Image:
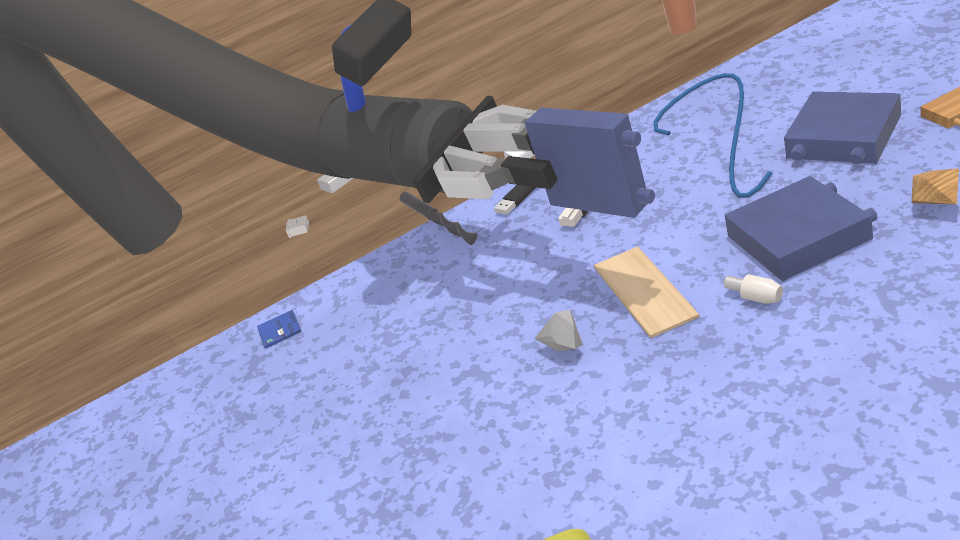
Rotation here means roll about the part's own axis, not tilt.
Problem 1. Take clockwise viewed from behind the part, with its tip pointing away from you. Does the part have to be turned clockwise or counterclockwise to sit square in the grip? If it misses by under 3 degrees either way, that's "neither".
clockwise

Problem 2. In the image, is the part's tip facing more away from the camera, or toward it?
toward

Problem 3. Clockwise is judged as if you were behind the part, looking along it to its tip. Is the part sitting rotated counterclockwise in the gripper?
yes

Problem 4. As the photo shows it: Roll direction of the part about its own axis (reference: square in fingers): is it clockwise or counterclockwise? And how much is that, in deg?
clockwise, 7.8 degrees
